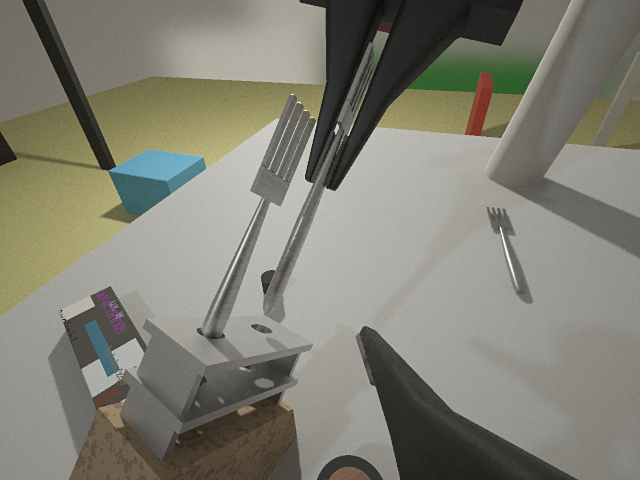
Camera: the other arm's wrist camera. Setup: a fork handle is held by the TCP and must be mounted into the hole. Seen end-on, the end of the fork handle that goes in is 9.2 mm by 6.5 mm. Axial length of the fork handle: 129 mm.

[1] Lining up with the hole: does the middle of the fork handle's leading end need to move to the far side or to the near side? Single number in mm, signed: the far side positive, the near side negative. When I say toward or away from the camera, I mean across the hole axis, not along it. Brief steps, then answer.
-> Leading end at (267, 310), hole at (261, 328)
Gap along the axis ≈ 10.0 mm
Pushed straight in, it lands at (259, 330)
Its miss has a component of 3.0 px to the near side
Scale that way ≈ 0.65 px/mm
Offset = 3.0 / 0.65 = 4.6 mm
Answer: 4.6

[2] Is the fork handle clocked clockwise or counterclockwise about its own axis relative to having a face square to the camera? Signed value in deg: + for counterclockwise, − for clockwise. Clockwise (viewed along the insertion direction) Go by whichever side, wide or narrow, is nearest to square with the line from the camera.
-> -16

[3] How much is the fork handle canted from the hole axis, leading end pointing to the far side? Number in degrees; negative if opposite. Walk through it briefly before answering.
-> If it were straight, the fork handle would be seen about 76° from end-on
It's seen about 77° from end-on
Its back end leans 77 - 76 = 1° to the far side, so its leading end points to the near side
Answer: -1

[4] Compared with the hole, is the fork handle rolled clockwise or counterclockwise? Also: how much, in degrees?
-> counterclockwise, 15 degrees

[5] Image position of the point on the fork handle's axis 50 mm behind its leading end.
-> (308, 211)

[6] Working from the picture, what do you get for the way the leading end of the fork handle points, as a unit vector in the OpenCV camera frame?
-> [-0.38, 0.93, -0.01]

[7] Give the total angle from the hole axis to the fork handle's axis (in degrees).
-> 1 degree
